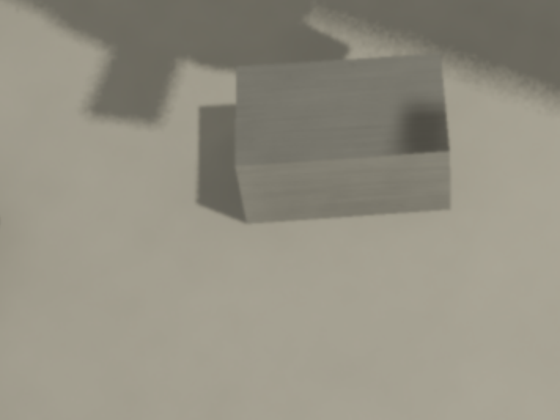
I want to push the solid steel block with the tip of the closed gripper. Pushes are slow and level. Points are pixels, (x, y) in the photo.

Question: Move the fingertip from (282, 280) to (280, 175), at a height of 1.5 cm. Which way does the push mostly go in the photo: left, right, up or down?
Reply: up

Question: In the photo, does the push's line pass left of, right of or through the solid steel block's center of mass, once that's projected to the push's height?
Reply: Left of it

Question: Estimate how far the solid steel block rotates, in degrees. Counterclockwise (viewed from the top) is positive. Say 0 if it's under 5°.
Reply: -21
